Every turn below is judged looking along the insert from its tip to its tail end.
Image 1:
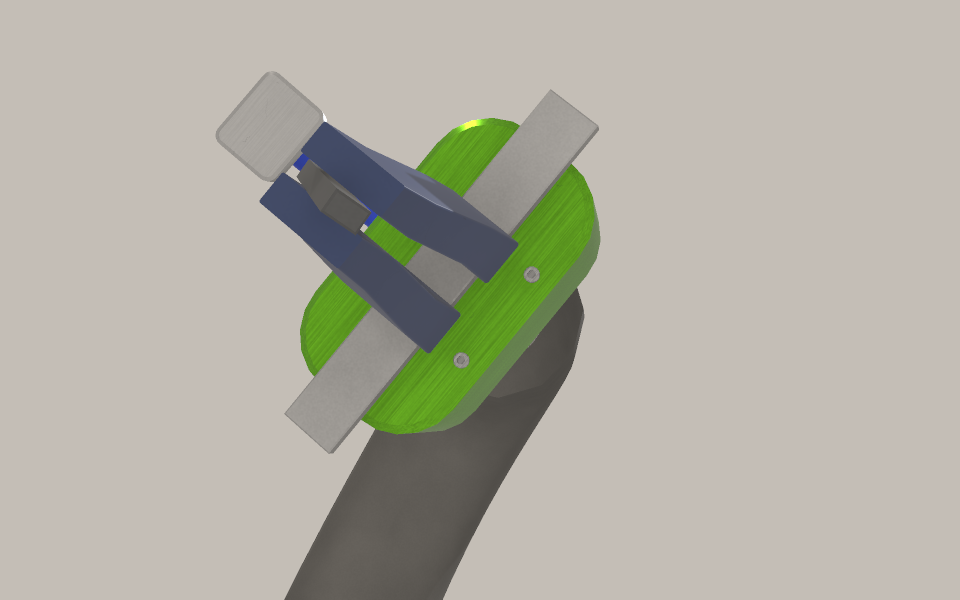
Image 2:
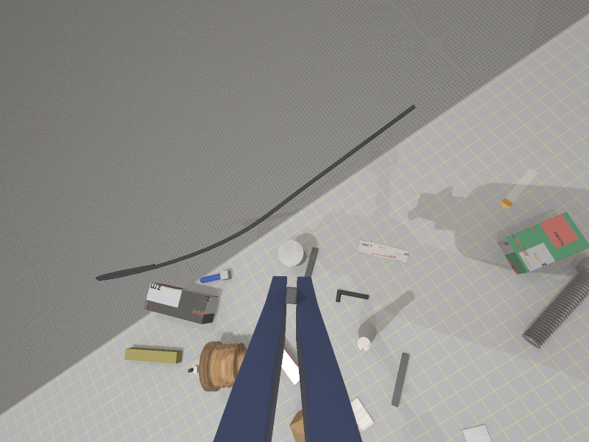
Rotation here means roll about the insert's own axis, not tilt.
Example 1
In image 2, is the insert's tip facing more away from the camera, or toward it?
away
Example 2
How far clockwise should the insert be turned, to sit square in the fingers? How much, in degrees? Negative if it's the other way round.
4
